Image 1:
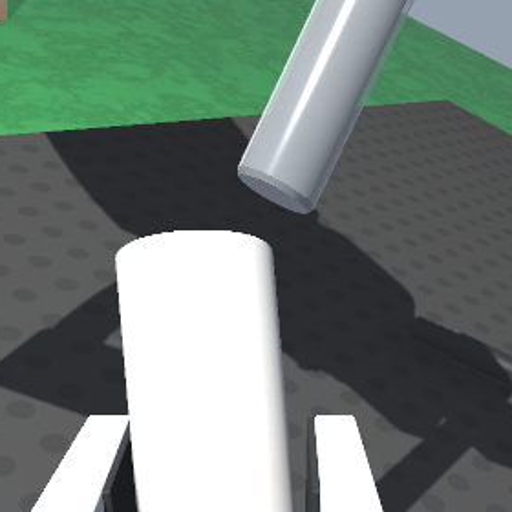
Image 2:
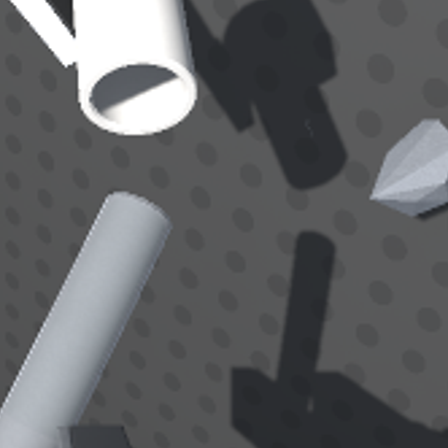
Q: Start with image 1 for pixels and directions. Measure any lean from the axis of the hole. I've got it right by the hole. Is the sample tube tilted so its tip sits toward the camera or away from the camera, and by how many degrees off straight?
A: Tip away from the camera, 10°

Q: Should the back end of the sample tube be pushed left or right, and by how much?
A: Left, 31°

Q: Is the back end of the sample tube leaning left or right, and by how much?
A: Right, 31°

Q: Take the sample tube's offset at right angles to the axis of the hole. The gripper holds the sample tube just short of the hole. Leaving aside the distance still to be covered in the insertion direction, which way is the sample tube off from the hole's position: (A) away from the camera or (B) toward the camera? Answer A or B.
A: A

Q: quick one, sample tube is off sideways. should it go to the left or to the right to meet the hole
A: to the left
